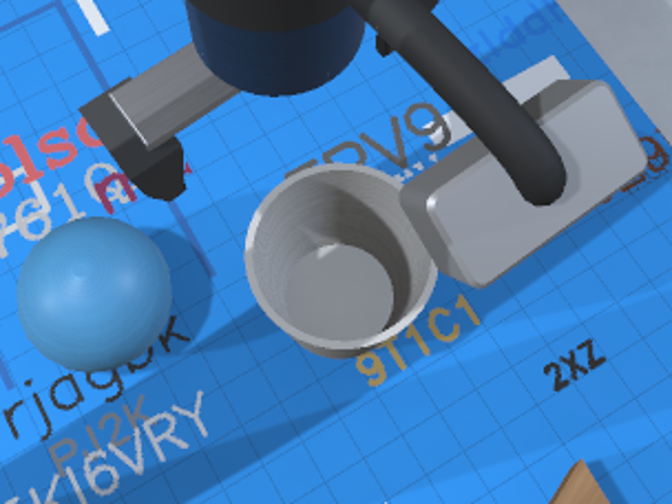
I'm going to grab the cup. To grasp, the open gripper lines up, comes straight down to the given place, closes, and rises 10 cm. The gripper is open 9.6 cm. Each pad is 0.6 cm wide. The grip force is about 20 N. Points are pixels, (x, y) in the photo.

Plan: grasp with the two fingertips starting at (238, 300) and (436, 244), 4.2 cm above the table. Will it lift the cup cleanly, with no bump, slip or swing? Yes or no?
Yes
